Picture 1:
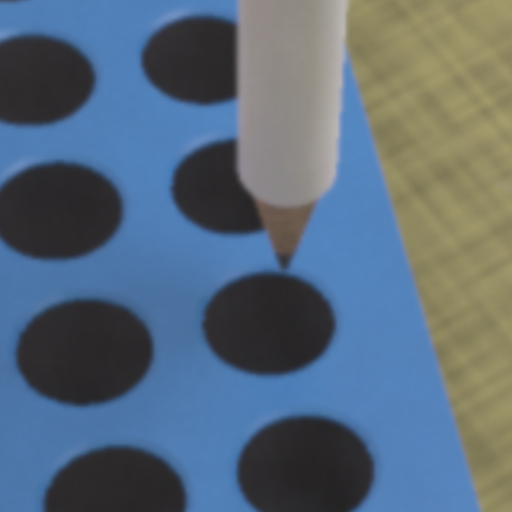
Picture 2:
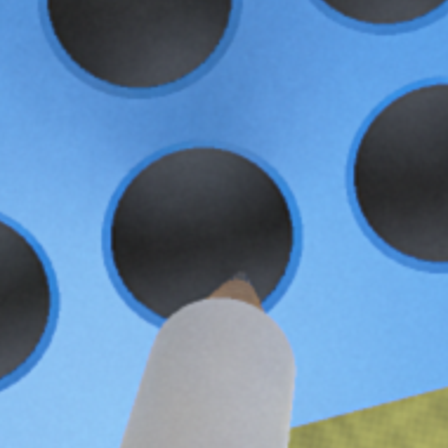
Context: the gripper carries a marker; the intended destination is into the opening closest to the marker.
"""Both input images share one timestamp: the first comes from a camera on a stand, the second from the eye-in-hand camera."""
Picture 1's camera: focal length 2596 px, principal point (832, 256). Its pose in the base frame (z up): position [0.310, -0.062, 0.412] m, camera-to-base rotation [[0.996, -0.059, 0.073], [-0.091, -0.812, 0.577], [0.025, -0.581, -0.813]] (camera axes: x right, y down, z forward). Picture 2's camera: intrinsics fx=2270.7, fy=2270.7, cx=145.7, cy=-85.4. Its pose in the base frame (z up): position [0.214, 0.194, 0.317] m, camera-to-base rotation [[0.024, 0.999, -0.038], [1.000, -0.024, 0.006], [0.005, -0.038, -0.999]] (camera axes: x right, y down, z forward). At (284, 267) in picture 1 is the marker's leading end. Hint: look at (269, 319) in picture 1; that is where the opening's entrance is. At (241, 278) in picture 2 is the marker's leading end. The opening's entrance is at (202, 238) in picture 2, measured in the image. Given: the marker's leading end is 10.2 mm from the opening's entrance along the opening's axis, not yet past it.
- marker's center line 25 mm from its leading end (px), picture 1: (286, 194)
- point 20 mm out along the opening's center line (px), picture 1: (270, 250)
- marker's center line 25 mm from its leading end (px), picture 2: (227, 343)
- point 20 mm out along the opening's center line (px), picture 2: (214, 283)
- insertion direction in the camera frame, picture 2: [-0.05, -0.12, 0.99]
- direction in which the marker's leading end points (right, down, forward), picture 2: [0.10, -0.13, 0.99]
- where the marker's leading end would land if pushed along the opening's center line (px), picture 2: (234, 255)
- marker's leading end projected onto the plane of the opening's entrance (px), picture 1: (283, 302)

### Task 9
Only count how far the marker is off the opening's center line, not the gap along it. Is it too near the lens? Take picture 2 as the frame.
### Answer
No

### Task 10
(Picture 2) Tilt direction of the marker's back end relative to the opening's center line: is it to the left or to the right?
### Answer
left

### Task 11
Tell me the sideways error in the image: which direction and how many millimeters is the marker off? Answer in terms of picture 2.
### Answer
Right, 3 mm
